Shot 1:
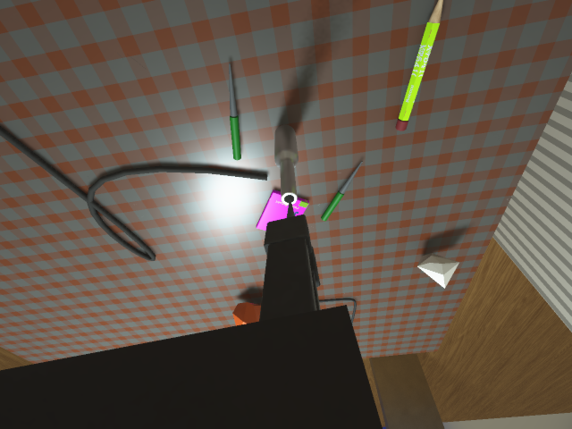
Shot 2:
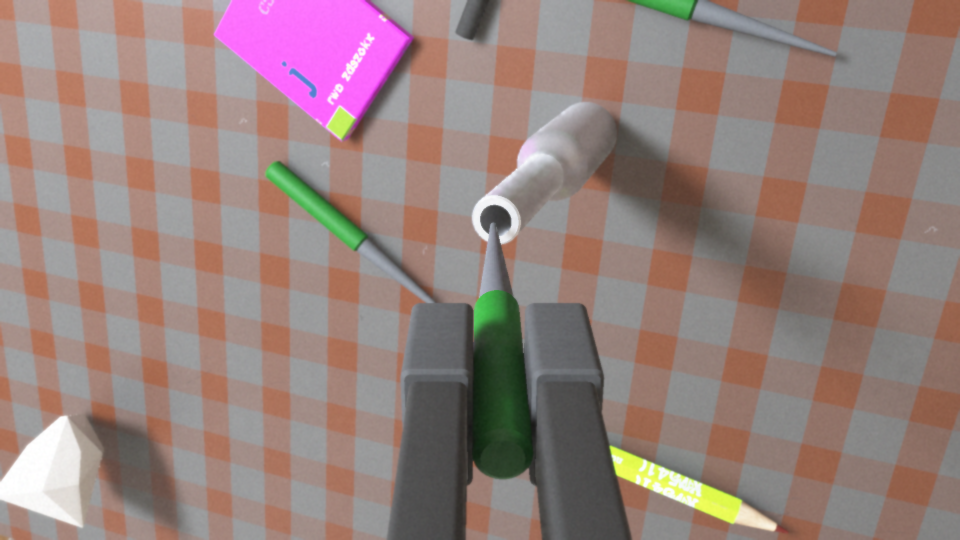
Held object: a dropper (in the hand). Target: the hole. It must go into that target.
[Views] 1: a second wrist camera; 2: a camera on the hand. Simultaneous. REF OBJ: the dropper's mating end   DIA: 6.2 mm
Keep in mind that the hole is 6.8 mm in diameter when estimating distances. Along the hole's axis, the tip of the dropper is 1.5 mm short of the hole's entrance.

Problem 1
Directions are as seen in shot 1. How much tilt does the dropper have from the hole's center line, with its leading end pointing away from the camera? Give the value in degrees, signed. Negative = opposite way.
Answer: 18

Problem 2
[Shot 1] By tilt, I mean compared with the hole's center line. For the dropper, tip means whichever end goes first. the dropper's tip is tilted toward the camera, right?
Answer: no

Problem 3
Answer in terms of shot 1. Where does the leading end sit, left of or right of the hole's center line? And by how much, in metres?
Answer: right, 0.0006 m
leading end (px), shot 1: (290, 200)
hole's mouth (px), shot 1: (289, 199)
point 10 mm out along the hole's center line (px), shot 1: (289, 209)
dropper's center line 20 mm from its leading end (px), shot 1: (290, 212)
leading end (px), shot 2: (493, 225)
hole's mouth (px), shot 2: (495, 220)
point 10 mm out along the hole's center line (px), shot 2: (480, 235)
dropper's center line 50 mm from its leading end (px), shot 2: (498, 340)
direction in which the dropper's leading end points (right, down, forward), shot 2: [0.00, -0.39, 0.92]
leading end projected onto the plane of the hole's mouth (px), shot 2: (495, 223)
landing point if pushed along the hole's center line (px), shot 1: (290, 198)

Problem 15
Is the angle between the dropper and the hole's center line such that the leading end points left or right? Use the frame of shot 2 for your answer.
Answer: left
